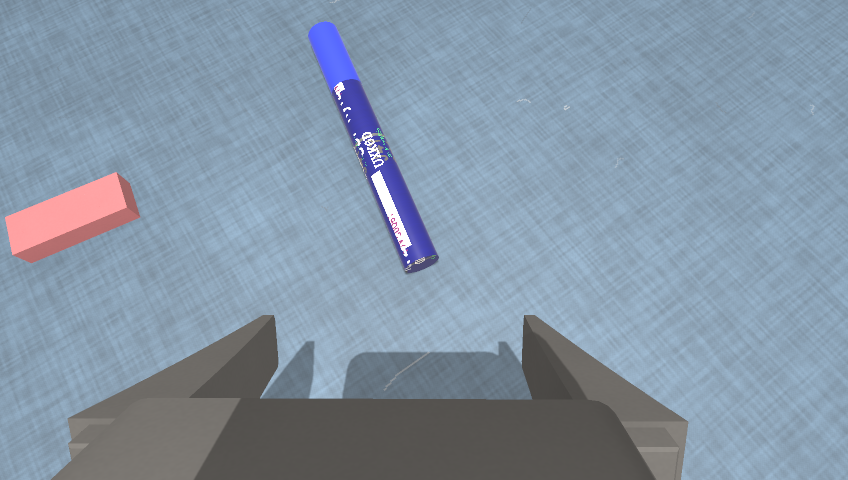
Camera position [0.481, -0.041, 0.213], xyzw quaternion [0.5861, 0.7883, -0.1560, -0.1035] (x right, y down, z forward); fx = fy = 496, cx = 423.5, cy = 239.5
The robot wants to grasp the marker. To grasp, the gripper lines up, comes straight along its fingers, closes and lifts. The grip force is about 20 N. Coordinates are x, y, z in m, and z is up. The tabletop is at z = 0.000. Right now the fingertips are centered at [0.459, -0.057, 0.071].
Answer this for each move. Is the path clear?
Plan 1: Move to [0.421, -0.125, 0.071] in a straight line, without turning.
Yes.
